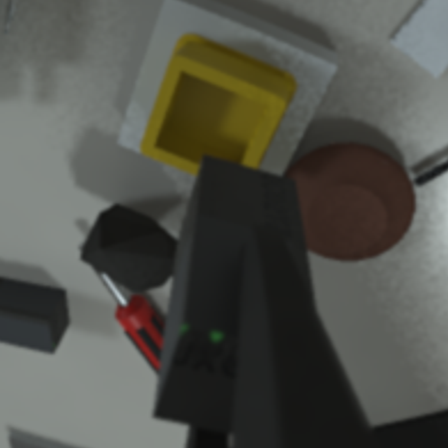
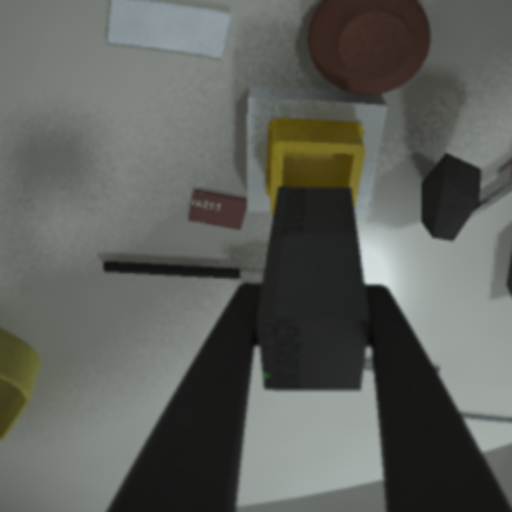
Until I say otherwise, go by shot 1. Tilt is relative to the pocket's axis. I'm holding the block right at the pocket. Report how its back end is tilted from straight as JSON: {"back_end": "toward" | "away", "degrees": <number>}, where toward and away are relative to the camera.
{"back_end": "toward", "degrees": 5}
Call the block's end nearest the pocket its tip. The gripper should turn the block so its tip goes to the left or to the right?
So the tip goes to the right.
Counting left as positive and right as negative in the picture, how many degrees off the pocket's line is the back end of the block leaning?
-8°
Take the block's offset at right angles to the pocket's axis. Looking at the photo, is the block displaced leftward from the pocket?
No
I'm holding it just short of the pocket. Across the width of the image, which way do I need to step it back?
To the left.
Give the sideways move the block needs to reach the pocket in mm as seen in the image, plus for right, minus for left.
-13.7 mm
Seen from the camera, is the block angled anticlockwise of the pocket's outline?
Yes
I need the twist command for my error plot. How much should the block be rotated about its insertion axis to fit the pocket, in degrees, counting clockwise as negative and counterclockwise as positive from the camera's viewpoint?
-4°
